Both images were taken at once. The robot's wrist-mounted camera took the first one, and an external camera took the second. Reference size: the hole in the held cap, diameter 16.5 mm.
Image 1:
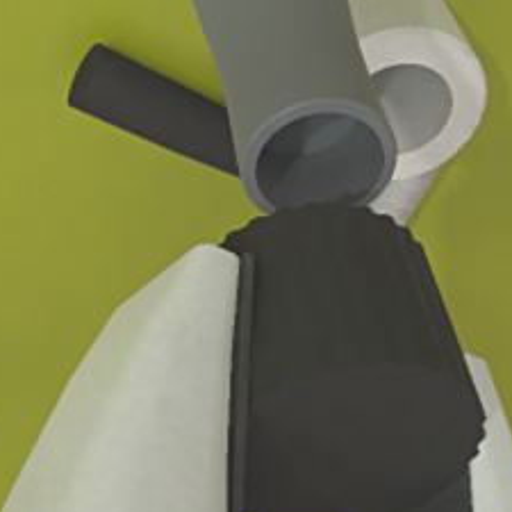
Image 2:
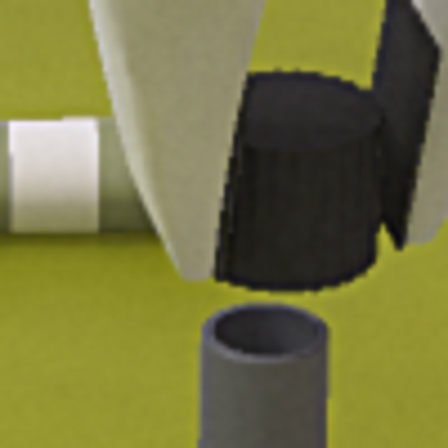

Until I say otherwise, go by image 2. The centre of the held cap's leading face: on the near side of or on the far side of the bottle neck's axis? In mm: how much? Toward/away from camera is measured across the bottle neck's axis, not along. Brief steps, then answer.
Image 2: leading end at (284, 250), bottle neck at (265, 330)
Image 1: leading end at (309, 296), bottle neck at (320, 166)
Let g be the gap along the axis, d the offset away from image 2's camera, and s the offset to the right in image 2
s ≈ 1.9 mm
In image 2 it looks 8.8 mm out along the axis: 0.88 g + 0.47 d = 8.8
In image 1 it looks -3.9 mm across the axis (right is positive): 0.96 d + 0.3 s = -3.9
Solving: g = 12.5 mm, d = -4.7 mm
=> near side, 4.7 mm
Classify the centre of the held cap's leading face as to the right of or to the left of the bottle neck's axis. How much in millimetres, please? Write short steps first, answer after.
Leading end at (284, 250), bottle neck at (265, 330)
Gap along the axis ≈ 12.4 mm
Pushed straight on, it lands at (281, 350)
Its miss has a component of 16.8 px right
Scale that way ≈ 8.96 px/mm
Offset = 16.8 / 8.96 = 1.9 mm
=> right, 1.9 mm
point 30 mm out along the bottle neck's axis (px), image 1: (395, 423)
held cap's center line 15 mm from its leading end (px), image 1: (343, 435)
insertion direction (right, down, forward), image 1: [-0.13, -0.48, 0.87]
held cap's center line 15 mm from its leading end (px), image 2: (287, 126)
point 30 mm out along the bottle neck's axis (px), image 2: (271, 86)
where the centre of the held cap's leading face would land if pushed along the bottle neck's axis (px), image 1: (287, 203)
